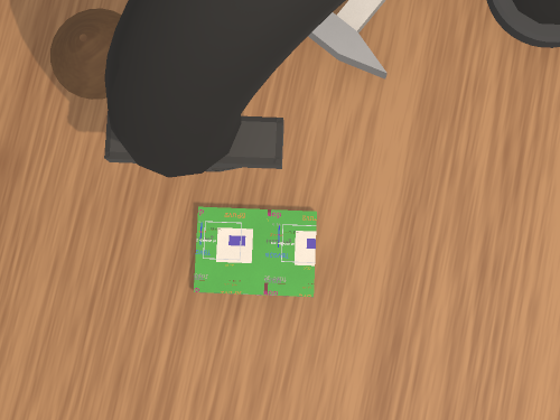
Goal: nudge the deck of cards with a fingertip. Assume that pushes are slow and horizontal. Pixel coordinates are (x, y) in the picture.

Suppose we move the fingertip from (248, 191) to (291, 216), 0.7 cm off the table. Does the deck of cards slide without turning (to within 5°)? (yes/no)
no
